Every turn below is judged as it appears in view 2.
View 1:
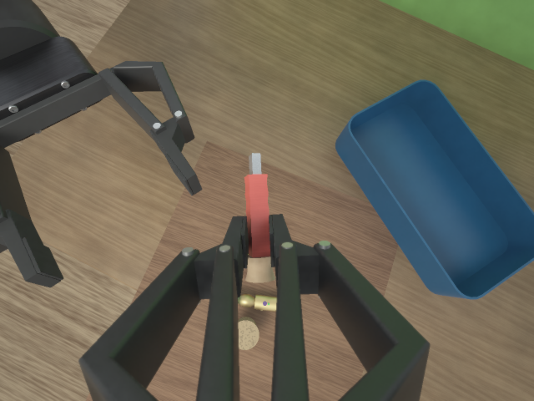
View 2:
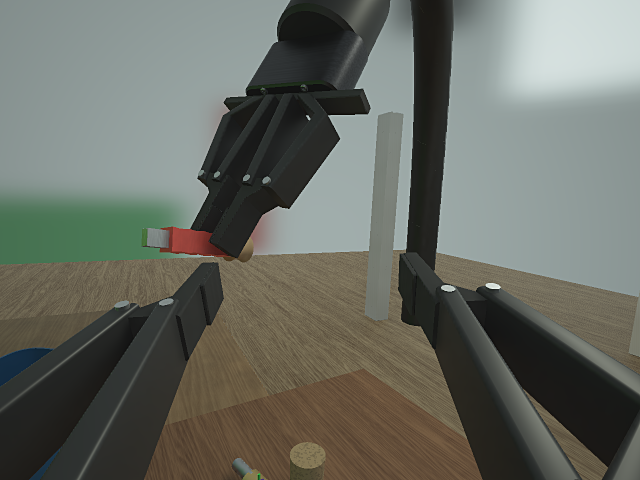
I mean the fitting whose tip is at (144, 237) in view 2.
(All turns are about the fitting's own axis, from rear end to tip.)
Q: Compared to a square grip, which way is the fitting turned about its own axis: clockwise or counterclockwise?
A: Counterclockwise

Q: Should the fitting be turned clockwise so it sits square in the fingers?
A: Yes
